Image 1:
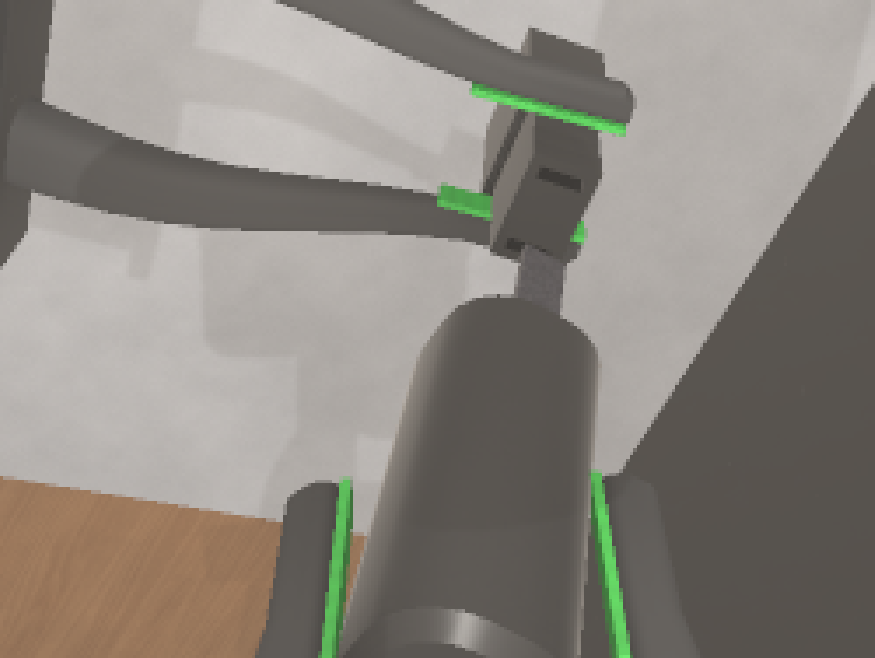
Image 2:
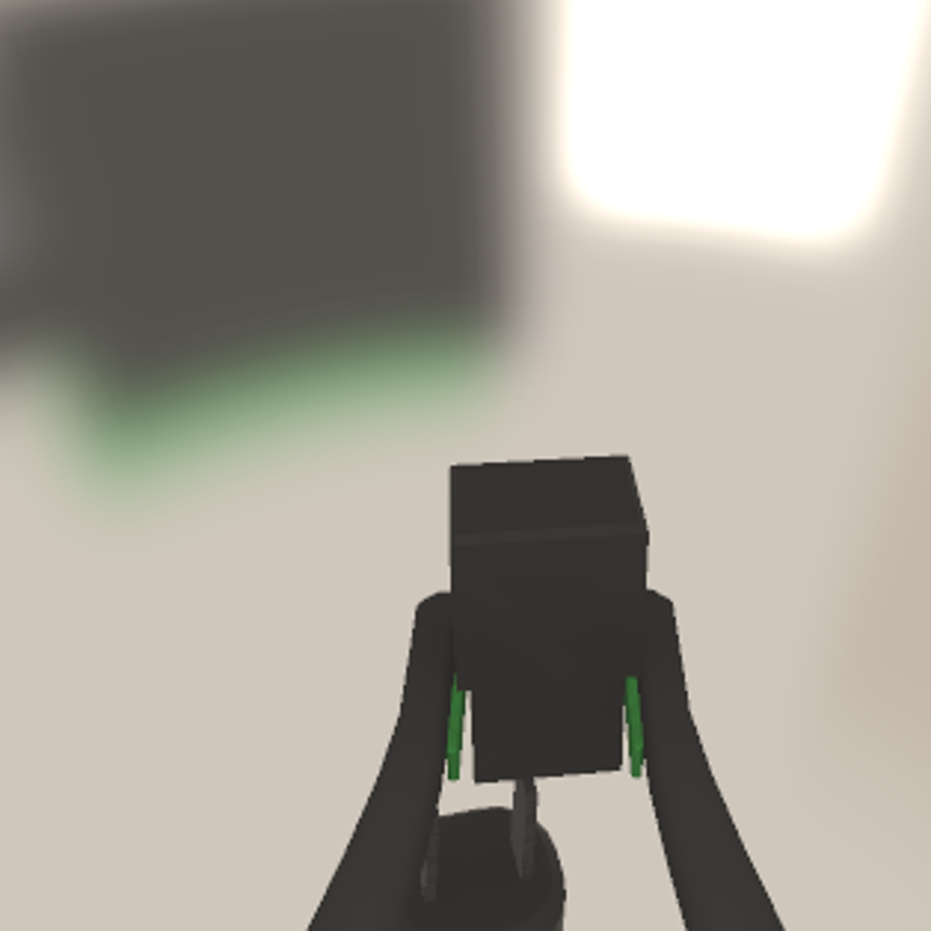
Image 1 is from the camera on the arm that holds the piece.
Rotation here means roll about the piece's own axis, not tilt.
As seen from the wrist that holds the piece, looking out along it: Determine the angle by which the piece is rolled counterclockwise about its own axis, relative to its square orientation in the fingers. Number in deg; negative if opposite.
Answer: -30

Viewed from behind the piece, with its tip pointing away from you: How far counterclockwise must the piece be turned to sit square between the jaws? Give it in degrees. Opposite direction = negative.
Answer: 30
